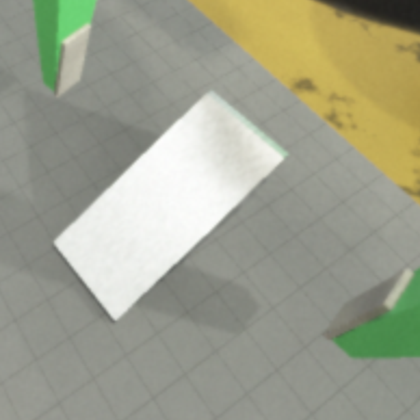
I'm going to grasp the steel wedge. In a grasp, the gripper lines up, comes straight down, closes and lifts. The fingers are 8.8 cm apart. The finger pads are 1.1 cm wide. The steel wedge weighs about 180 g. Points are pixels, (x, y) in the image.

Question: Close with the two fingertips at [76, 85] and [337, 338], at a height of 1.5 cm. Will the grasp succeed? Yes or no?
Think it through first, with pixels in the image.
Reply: Way in: clear.
The fingers overlap it by 0.9 cm from their tips.
Width at the pads: 2.3 cm
Once gripped, the pads press on it head-on.
Weight: about 180 g
Center of mass: [178, 194], 0.0 cm horizontally from the middle of where it's gripped
The pads can hold that.
Answer: Yes
